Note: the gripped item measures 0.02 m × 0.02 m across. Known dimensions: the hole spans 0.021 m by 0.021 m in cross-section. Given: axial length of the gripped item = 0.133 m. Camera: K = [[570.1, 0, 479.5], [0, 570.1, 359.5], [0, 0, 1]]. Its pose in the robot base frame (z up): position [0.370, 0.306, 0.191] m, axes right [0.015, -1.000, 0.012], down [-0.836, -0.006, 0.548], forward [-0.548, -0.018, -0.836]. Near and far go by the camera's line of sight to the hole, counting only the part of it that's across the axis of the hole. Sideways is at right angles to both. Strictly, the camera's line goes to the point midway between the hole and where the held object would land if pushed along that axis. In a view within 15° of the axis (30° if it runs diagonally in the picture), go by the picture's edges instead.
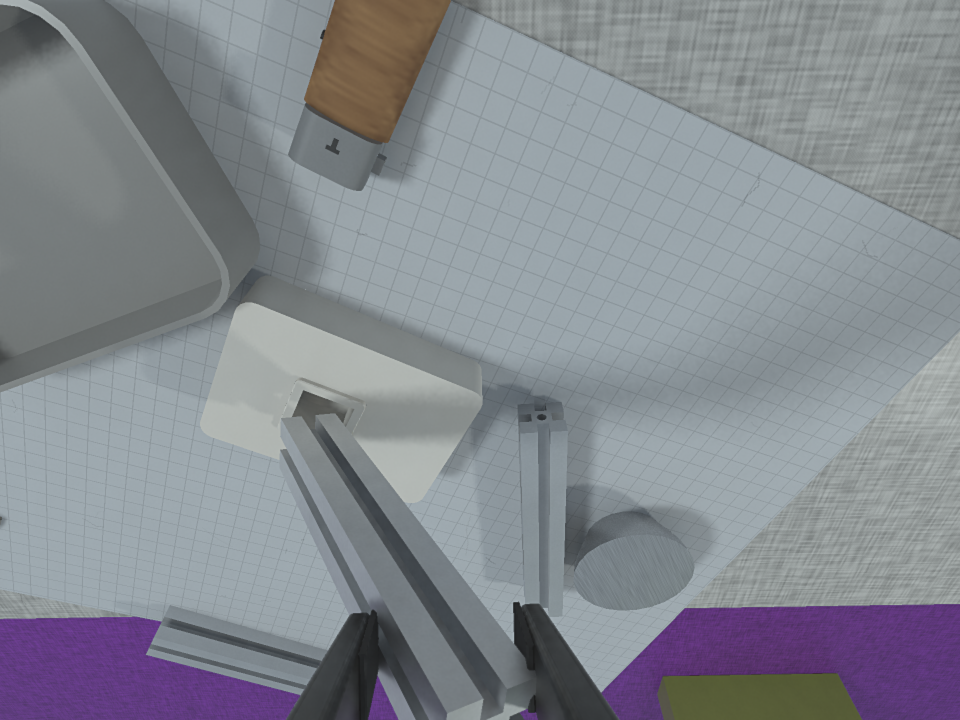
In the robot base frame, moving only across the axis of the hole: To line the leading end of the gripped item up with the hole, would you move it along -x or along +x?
-x
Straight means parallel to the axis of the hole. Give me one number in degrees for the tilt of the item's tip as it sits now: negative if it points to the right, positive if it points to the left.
+22°
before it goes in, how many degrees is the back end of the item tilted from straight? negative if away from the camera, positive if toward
+23°
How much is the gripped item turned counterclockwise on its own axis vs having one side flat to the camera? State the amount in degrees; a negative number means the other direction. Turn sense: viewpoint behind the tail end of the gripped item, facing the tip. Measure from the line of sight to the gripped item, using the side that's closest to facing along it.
-29
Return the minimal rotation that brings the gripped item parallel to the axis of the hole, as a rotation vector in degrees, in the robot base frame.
[-29, -12, 0]
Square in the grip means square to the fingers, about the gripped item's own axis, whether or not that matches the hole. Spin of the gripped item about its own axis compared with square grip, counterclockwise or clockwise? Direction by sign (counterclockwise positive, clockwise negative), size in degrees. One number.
-8
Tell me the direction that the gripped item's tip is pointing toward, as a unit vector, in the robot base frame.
[-0.20, 0.49, -0.85]
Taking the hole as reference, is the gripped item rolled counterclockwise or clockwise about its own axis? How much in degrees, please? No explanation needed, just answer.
15° counterclockwise
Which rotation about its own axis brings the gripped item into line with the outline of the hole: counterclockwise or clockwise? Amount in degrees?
15° clockwise
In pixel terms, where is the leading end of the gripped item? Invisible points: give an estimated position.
(307, 440)
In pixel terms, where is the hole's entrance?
(320, 418)
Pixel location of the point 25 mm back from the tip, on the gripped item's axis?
(326, 470)
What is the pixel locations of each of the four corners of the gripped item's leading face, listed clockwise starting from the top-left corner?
(280, 418), (335, 413), (332, 460), (279, 467)
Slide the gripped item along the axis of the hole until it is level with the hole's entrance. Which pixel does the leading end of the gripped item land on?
(316, 415)
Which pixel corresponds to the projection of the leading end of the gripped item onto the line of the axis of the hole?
(311, 443)
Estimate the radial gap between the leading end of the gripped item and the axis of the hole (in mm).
2.2
